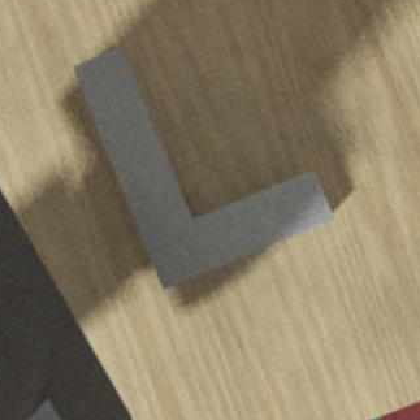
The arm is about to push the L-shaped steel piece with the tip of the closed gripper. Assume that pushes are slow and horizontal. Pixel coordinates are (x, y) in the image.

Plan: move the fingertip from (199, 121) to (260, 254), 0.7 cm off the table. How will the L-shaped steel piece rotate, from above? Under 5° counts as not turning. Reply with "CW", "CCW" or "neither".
CW
